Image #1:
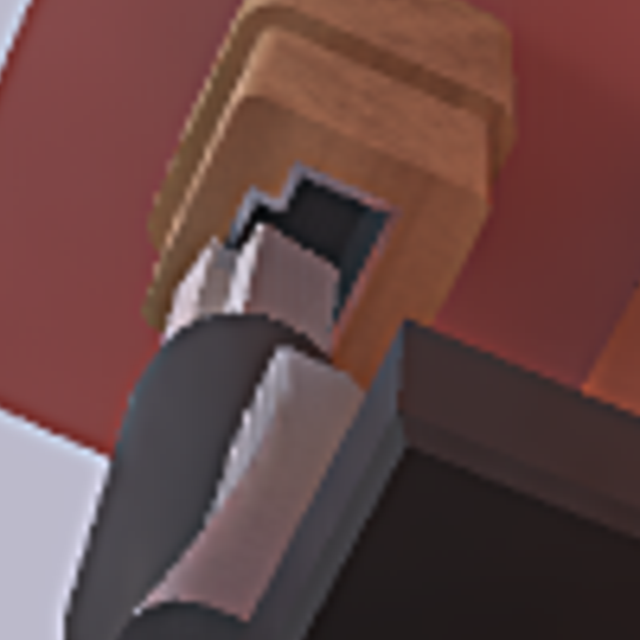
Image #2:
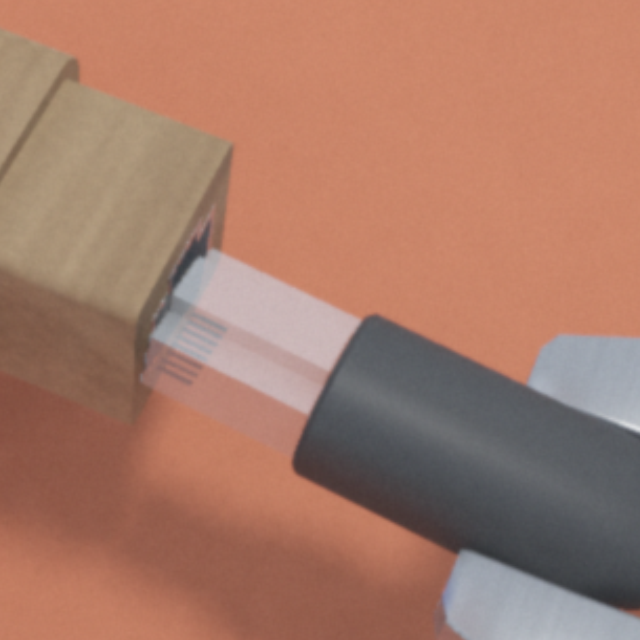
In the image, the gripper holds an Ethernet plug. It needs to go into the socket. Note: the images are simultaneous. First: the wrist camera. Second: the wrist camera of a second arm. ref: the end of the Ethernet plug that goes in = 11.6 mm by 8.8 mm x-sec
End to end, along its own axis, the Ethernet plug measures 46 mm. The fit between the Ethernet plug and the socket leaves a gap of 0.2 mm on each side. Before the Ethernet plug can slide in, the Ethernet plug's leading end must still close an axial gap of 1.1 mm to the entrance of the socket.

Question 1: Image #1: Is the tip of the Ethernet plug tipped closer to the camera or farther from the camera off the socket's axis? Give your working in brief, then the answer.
If it were straight, the Ethernet plug would be seen about 26° from end-on
It's seen about 29° from end-on
Its tail end leans 29 - 26 = 3° farther from the camera, so its tip points closer to the camera
So: Closer

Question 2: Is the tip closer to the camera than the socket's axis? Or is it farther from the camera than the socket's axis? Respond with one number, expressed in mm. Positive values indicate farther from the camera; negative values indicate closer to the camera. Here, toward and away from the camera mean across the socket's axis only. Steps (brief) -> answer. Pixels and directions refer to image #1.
Image #1: tip at (259, 301), socket at (312, 262)
Image #2: tip at (174, 314), socket at (181, 288)
Let g be the gap along the axis, d the offset away from image #1's camera, and s the offset to the right in image #1
s ≈ -3.1 mm
In image #1 it looks 3.6 mm out along the axis: 0.41 g + 0.91 d + 0.02 s = 3.6
In image #2 it looks 0.3 mm out along the axis: 0.98 g - 0.06 d + 0.17 s = 0.3
Solving: g = 1.1 mm, d = 3.5 mm
So: 3.5

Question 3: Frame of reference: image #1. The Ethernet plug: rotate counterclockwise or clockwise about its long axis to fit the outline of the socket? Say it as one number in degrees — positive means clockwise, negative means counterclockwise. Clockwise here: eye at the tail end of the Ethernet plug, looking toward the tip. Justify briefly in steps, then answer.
Across its tip, its midline runs from (209, 270) to (310, 330)
Matched to the socket, that would run from (205, 277) to (314, 324)
So it's rolled about 9° clockwise
So: -9
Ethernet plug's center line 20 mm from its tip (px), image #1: (228, 446)
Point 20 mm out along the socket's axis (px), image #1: (287, 385)
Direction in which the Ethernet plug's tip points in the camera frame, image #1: [0.00, -0.27, 0.96]
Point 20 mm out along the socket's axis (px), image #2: (389, 372)
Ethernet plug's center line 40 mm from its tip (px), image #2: (599, 522)
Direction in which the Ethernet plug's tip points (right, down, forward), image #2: [-0.88, -0.44, 0.16]
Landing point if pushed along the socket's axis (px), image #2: (163, 309)
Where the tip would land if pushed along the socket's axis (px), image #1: (261, 295)

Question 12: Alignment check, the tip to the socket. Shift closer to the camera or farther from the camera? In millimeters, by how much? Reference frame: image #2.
Farther, 4.1 mm
